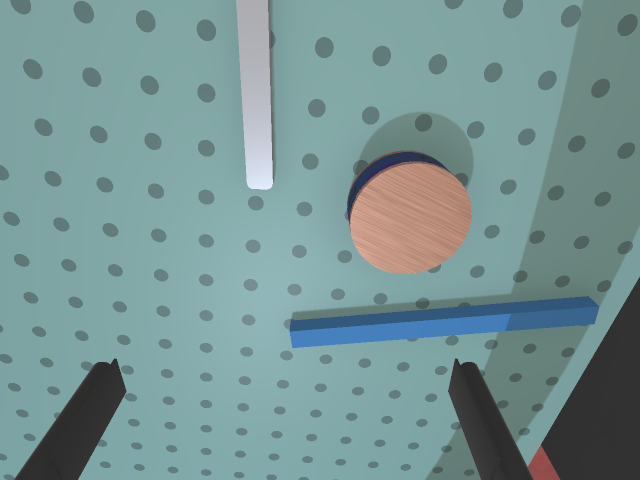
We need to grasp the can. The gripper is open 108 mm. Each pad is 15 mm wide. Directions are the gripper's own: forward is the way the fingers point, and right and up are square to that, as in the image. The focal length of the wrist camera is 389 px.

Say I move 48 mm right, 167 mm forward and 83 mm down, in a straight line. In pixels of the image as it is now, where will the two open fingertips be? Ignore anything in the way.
(298, 293) and (431, 293)

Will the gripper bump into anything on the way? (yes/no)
no

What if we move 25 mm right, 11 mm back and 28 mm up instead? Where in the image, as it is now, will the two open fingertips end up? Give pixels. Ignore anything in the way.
(172, 330) and (571, 330)

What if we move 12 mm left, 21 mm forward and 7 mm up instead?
(110, 316) and (404, 316)

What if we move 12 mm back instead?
(103, 405) and (463, 405)

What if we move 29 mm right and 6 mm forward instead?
(214, 362) and (530, 362)

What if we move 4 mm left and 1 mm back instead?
(107, 376) and (438, 376)

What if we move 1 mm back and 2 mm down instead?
(122, 381) and (451, 381)

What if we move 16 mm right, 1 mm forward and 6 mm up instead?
(168, 359) and (501, 359)

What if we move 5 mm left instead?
(106, 375) and (436, 375)
